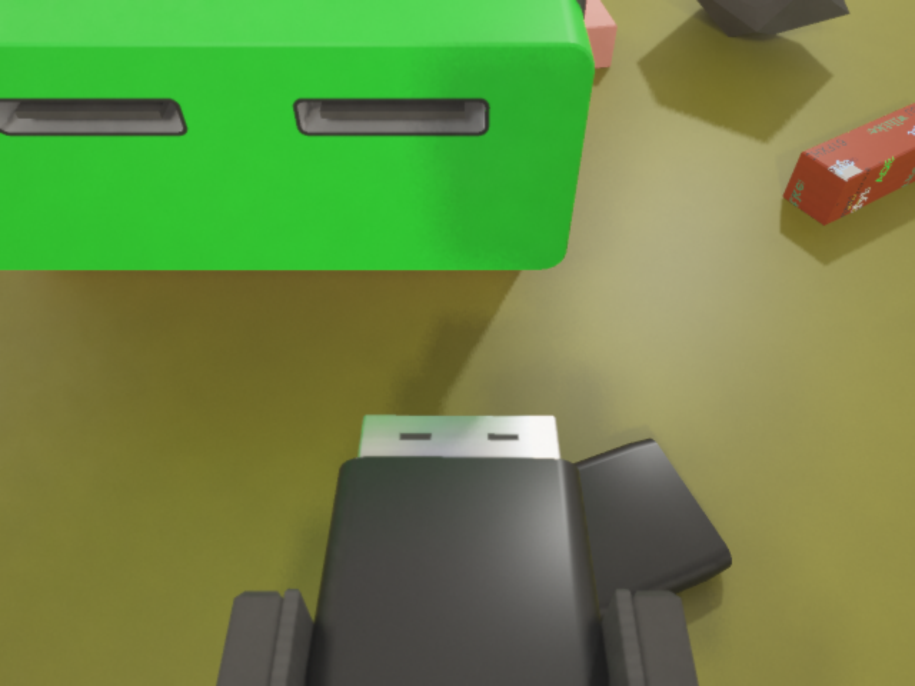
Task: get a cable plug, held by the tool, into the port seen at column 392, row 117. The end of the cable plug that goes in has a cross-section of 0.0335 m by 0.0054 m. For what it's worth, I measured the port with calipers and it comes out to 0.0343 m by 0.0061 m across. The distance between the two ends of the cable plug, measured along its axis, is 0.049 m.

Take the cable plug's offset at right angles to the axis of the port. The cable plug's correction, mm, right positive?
-14.5 mm
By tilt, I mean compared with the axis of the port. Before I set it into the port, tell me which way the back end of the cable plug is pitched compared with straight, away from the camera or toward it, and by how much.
Toward the camera by 7°
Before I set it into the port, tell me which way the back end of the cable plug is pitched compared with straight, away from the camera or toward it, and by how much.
Toward the camera by 7°
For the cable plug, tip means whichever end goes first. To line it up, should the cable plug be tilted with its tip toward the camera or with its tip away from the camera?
Tilt it 7° with its tip toward the camera.
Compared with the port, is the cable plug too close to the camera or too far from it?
Too far
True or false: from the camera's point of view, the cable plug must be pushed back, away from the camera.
False
